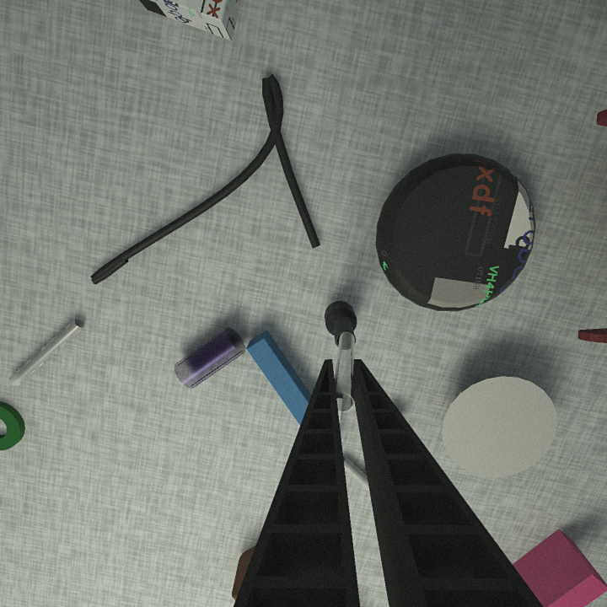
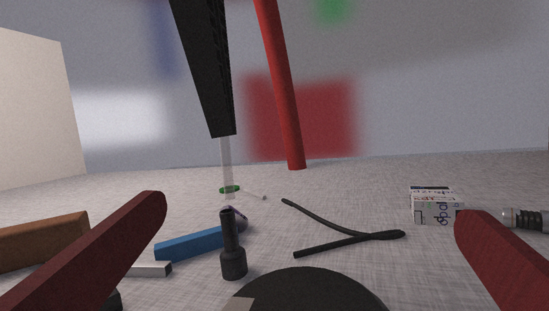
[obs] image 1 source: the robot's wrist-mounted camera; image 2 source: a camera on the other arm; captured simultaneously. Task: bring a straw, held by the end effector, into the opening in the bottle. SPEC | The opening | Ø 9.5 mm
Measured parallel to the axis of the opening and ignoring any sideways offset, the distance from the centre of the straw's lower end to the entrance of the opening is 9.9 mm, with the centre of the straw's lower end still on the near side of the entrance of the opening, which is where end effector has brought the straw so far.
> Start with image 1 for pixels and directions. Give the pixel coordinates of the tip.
(346, 339)

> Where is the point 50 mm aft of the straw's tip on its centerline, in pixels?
(344, 376)

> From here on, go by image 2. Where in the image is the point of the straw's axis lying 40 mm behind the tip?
(225, 149)

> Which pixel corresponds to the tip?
(230, 198)

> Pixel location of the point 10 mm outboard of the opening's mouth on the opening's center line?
(225, 199)

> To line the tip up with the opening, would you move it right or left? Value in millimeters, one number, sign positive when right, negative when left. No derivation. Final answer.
-3.9

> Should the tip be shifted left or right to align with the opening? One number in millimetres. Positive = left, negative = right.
3.9

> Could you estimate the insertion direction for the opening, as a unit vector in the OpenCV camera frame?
[0.11, 0.99, 0.11]

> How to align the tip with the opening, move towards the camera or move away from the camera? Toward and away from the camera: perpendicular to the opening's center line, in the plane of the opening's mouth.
away

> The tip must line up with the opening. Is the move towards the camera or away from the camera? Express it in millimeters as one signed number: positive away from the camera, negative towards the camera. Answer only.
1.4

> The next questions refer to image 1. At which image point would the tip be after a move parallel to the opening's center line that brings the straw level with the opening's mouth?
(345, 333)

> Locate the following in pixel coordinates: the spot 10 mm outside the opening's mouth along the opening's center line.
(346, 346)

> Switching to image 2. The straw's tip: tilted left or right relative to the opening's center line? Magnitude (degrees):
left, 2.0°

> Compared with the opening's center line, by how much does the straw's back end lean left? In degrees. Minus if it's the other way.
-2.0

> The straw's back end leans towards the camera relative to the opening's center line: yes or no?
no

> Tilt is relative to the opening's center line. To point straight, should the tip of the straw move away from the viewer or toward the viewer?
away

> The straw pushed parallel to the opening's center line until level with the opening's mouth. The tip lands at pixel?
(231, 210)

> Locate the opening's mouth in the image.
(226, 210)

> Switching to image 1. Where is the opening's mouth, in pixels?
(345, 340)
